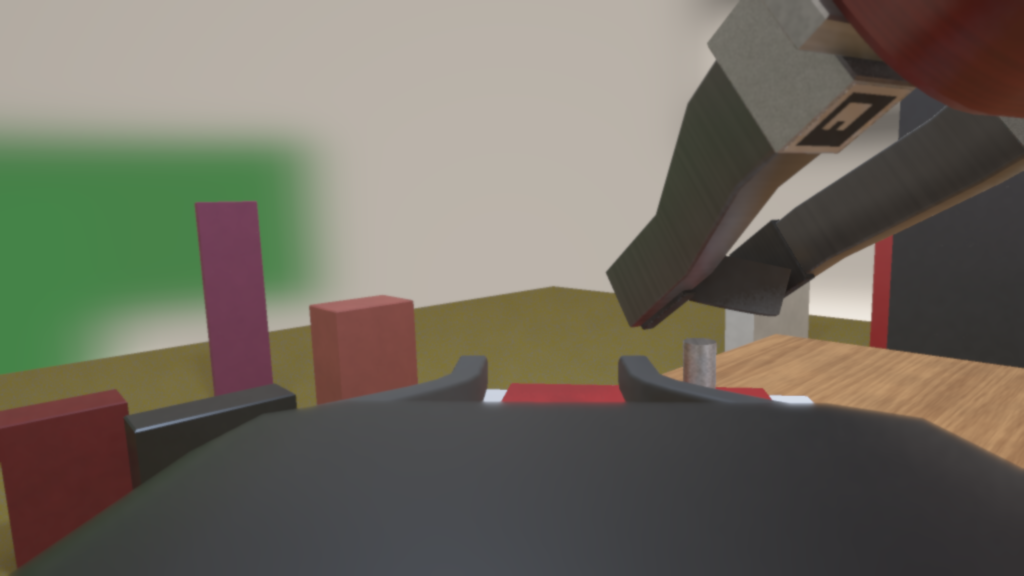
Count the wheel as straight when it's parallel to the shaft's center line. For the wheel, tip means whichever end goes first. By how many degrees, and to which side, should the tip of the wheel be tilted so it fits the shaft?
12.6° to the right

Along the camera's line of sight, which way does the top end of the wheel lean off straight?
Away from the camera

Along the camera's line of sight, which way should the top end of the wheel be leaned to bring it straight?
Toward the camera

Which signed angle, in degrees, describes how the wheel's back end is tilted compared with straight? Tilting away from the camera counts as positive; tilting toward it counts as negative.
+5.0°

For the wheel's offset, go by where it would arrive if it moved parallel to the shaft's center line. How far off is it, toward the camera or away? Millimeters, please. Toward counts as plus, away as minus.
-13.7 mm

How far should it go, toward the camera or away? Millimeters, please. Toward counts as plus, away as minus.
+13.7 mm
